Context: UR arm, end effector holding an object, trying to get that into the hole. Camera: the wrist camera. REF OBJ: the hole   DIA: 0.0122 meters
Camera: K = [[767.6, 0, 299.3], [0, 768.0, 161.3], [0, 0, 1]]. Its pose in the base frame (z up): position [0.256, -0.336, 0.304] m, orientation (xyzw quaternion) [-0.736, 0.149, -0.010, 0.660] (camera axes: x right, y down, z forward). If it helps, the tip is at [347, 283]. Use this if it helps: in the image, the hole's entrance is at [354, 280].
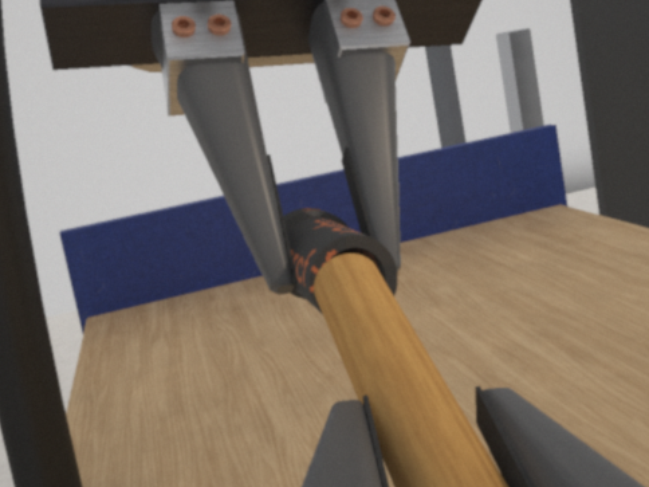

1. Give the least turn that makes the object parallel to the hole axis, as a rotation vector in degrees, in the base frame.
[-18, 0, 5]
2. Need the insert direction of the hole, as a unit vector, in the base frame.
[0.00, 1.00, -0.05]
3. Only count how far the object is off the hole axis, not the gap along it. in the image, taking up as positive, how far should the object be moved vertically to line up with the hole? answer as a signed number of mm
-1.4 mm
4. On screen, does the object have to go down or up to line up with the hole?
Down
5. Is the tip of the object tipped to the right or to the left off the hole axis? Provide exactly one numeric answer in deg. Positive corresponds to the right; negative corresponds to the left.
1.2
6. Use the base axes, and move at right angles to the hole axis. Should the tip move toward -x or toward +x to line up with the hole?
+x
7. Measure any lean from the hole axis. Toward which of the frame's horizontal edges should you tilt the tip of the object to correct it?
Toward the bottom edge
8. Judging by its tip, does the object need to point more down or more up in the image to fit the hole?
down
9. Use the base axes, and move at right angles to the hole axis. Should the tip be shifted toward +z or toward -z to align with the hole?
-z
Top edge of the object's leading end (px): [349, 253]
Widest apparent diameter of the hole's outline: 66 px
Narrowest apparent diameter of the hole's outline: 62 px
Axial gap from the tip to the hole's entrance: 0.0096 m
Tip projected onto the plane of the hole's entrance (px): [332, 273]
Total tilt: 18.3°
